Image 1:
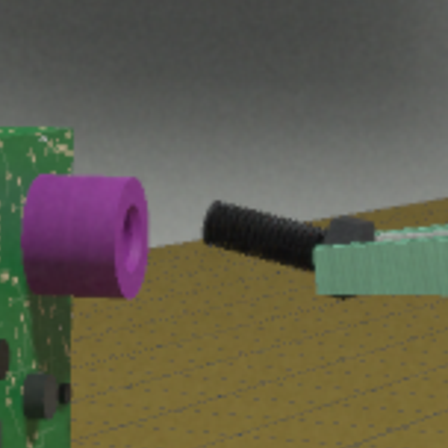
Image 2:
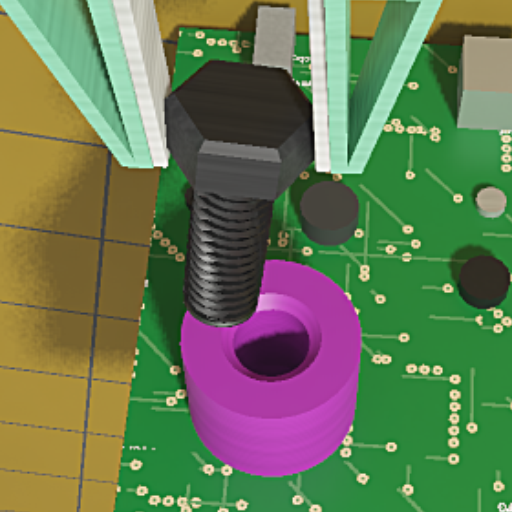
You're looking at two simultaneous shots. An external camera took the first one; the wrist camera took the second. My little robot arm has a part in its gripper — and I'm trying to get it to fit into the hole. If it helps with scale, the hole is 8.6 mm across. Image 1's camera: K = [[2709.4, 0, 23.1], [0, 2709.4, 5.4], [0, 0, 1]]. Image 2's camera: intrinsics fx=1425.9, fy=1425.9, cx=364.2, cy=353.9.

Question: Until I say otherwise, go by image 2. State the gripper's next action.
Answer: Tilt the part's rear end 7° left and 11° to the near side, pivoting on its tip. Shift the part 5.2 mm right and 2.0 mm to the far side. Then slide it straight in.
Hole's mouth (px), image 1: (132,238)
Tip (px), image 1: (211,222)
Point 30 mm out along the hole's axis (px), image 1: (309,244)
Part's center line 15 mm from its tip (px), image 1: (295,244)
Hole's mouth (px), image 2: (271,337)
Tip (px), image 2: (220,300)
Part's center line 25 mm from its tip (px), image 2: (243,118)
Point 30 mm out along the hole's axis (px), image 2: (267,183)
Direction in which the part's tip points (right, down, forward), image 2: [-0.16, 0.63, 0.76]
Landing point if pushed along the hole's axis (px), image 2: (225,355)
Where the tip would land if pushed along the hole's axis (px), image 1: (140,219)
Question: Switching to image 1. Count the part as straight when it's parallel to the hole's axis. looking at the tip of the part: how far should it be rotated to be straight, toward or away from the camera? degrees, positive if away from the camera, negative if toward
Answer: -5°
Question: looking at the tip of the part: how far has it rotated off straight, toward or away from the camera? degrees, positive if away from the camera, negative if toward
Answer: +5°
